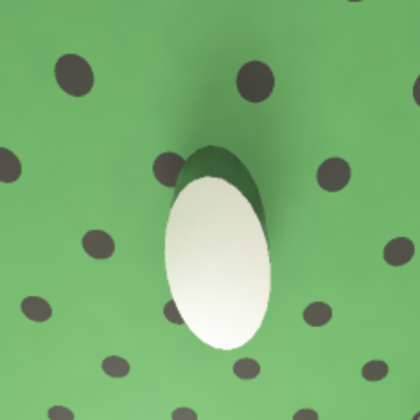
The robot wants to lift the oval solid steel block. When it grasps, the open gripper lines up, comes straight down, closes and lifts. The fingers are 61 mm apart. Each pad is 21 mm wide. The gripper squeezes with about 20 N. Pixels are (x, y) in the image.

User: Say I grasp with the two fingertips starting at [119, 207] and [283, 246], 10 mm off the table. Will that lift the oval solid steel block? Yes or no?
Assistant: Yes
